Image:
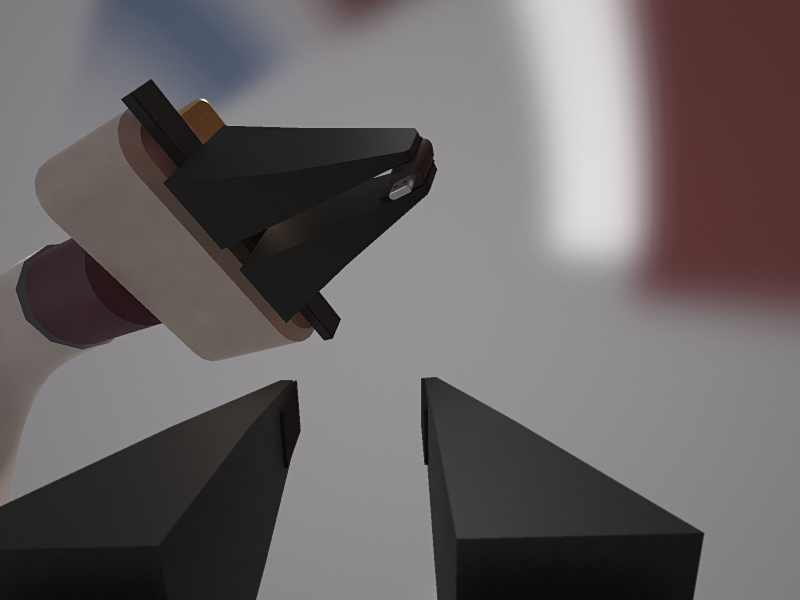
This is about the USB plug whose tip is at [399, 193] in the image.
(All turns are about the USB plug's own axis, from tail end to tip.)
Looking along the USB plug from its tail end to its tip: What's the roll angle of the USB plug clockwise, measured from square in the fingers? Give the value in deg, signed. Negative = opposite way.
7

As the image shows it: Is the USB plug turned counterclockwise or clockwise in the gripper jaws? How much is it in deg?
7 degrees counterclockwise

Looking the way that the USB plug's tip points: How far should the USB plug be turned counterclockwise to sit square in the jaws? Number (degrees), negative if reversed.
7

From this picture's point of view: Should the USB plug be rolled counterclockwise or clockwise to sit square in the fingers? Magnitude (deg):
7 degrees clockwise
